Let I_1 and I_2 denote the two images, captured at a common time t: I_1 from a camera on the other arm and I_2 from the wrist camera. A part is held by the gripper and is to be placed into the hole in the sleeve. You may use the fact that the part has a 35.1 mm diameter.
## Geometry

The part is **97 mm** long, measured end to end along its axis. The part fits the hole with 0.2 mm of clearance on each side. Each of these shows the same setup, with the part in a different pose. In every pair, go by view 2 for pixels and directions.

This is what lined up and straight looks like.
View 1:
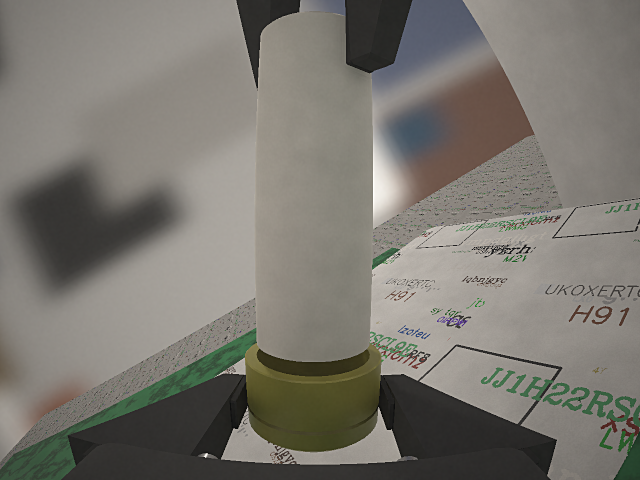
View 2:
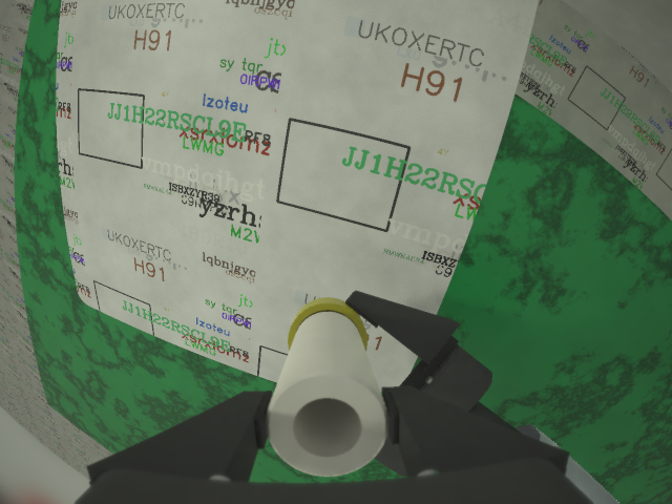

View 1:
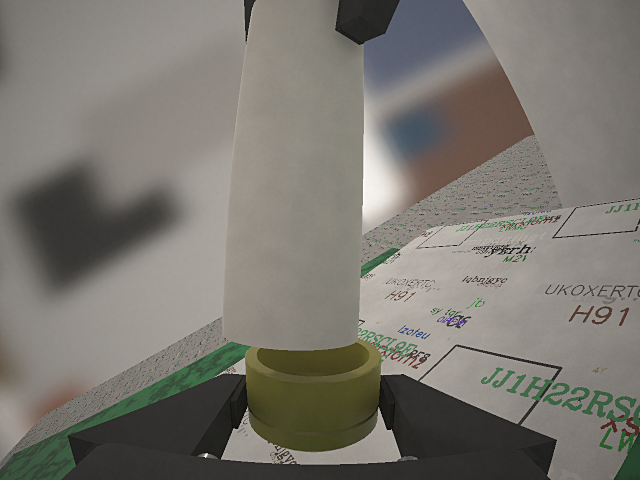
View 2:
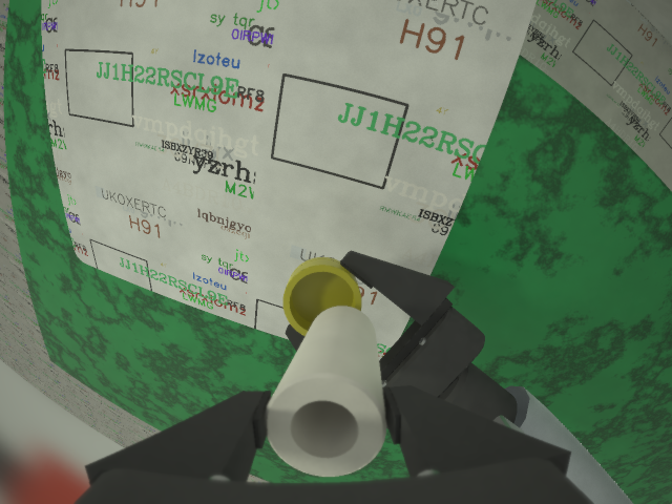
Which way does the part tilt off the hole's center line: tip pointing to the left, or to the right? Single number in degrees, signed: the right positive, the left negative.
5
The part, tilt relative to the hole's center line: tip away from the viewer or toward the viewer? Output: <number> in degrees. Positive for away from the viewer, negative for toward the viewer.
7
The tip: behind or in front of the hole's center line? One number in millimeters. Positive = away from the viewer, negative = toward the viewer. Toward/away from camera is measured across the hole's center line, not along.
16.0
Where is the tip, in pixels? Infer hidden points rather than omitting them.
[342, 338]
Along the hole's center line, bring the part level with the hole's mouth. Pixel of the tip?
[341, 330]
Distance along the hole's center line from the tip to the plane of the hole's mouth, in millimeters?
11.8 mm

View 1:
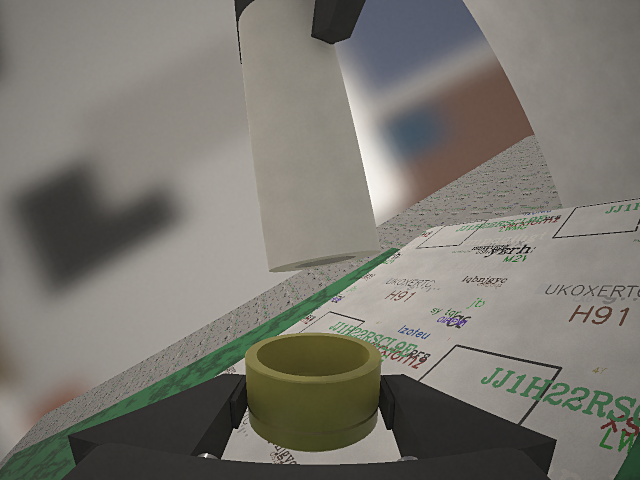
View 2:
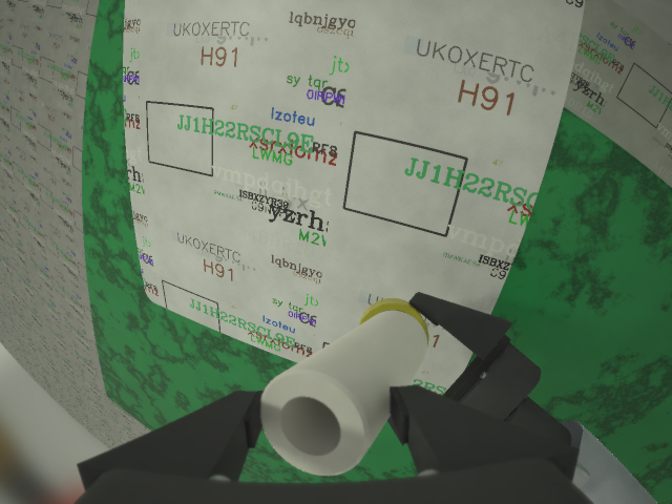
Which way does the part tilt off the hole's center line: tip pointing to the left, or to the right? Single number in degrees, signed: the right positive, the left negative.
16
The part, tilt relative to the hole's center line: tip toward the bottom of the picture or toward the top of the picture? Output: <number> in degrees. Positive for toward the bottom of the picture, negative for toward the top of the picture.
-1
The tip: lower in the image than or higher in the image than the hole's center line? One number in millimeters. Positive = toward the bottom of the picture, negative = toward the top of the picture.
-4.8
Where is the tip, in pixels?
[393, 343]
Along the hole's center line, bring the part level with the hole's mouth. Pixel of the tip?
[392, 331]
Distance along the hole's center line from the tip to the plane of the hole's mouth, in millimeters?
28.6 mm

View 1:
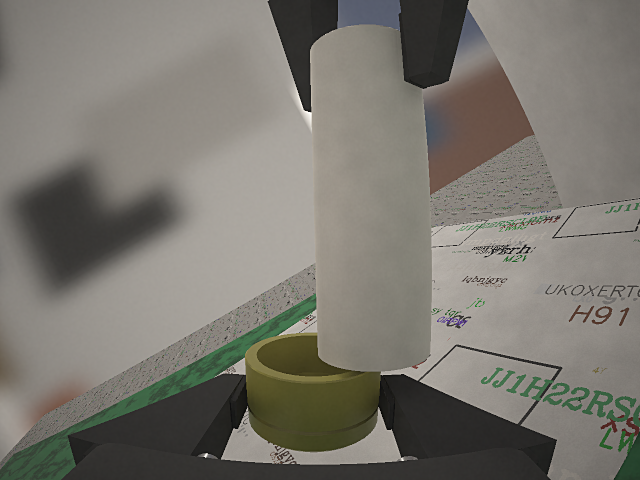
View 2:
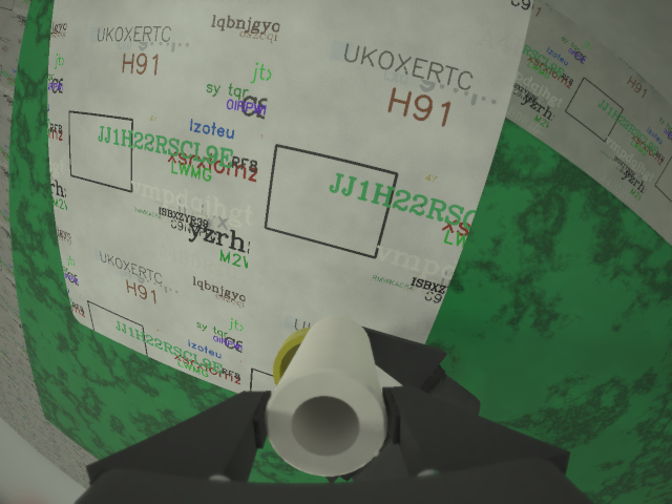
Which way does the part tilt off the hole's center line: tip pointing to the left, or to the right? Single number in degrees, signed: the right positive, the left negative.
3
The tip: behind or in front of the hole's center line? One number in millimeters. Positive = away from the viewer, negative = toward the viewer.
-14.5
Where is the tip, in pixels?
[336, 348]
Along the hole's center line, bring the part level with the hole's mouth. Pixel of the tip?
[336, 348]
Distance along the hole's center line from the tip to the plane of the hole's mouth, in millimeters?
1.1 mm

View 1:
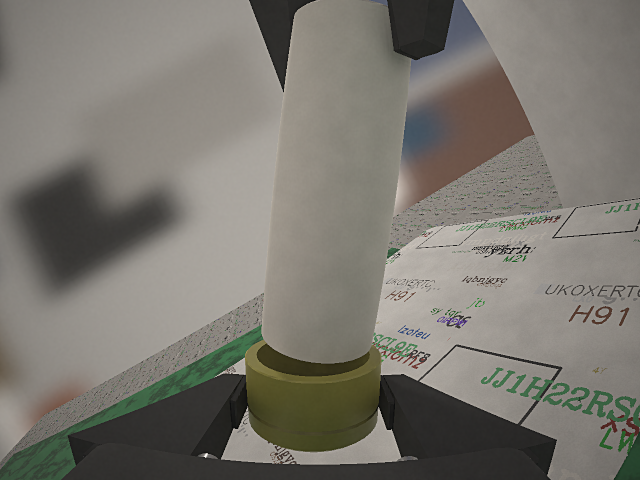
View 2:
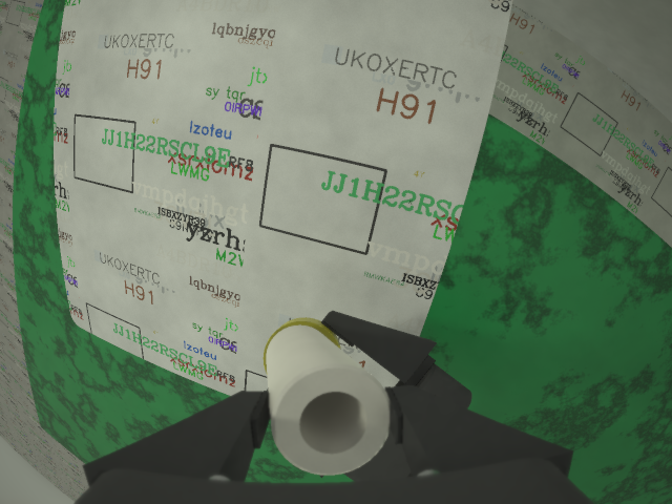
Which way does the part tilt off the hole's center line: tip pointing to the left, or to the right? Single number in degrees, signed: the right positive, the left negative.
-10
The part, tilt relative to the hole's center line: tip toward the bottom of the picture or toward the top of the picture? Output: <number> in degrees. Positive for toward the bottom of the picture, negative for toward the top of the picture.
0
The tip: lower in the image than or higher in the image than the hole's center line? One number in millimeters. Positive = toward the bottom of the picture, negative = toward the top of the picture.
-2.3
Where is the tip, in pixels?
[299, 358]
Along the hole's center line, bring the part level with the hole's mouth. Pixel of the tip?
[300, 356]
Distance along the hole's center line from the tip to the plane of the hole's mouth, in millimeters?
5.4 mm

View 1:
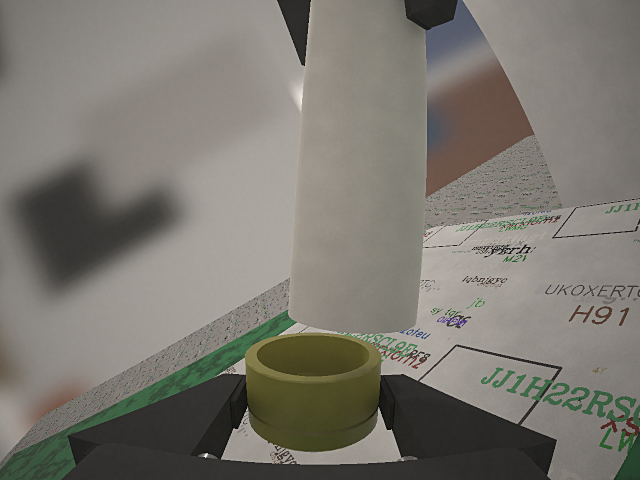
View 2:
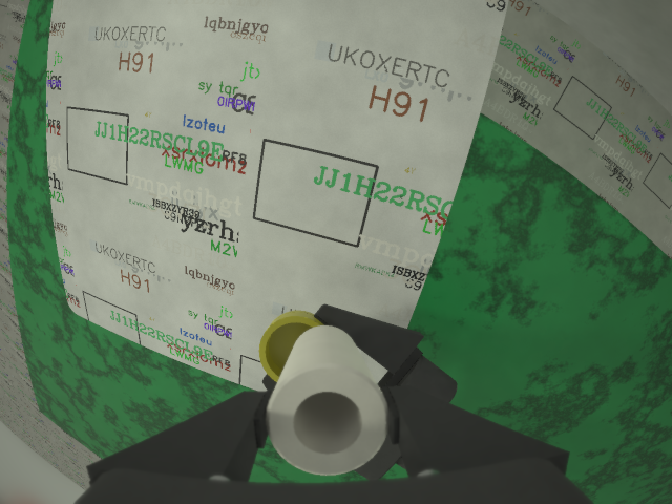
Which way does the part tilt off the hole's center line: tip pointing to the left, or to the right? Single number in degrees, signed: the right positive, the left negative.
0
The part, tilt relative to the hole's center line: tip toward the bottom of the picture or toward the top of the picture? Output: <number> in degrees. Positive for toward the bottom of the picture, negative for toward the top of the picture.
4
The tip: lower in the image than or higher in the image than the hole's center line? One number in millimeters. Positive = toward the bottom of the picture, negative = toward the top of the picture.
-1.2
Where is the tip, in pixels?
[324, 358]
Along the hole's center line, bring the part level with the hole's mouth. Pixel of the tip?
[324, 351]
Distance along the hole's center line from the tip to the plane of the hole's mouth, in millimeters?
15.3 mm
